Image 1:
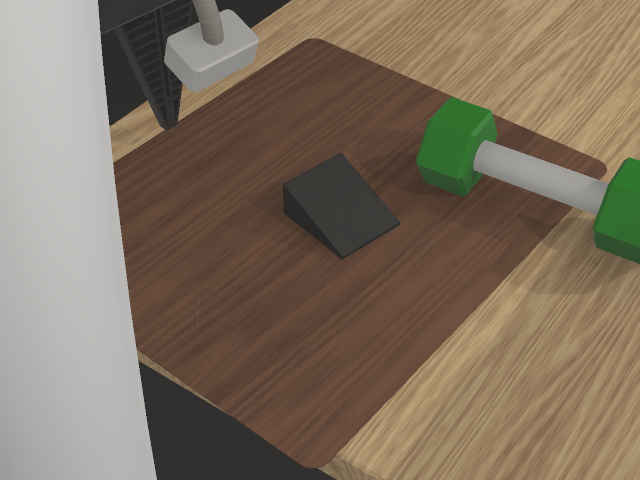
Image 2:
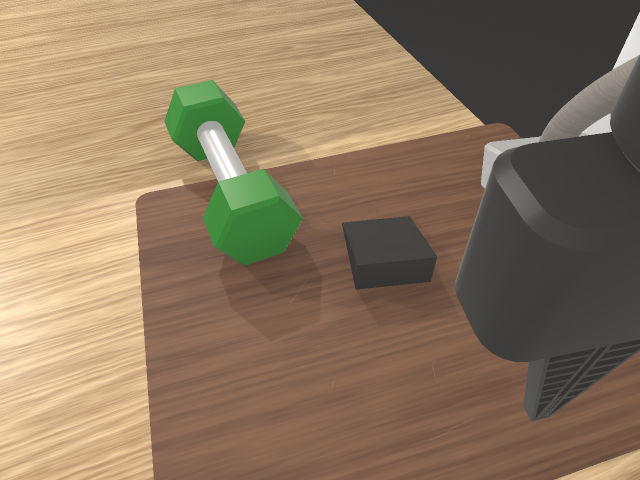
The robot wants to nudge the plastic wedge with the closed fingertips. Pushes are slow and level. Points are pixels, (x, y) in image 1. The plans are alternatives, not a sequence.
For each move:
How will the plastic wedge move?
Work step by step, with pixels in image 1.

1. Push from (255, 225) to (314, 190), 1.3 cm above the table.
Center of mass: (333, 202)
Looking along the push, its line passes 1.7 cm left of the center of mass.
Pushing on the left turns it clockwise.
Answer: It slides, and turns clockwise by about 25° (seen from above).

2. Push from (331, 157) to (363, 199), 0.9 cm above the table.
Center of mass: (333, 202)
Looking along the push, its line passes 2.2 cm left of the center of mass.
Pushing on the left turns it clockwise.
Answer: It slides, and turns clockwise by about 40° (seen from above).

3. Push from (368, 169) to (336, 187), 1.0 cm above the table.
Center of mass: (333, 202)
Looking along the push, its line passes 1.2 cm right of the center of mass.
Pushing on the right turns it counterclockwise.
Answer: It slides, and turns counterclockwise by about 15° (seen from above).

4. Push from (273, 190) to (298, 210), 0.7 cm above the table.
Center of mass: (333, 202)
Looking along the push, its line passes 2.3 cm right of the center of mass.
Pushing on the right turns it counterclockwise.
Answer: It slides, and turns counterclockwise by about 15° (seen from above).

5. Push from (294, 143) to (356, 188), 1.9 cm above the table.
Center of mass: (333, 202)
Looking along the push, its line passes 1.7 cm left of the center of mass.
Pushing on the left turns it clockwise.
Answer: It slides, and turns clockwise by about 25° (seen from above).
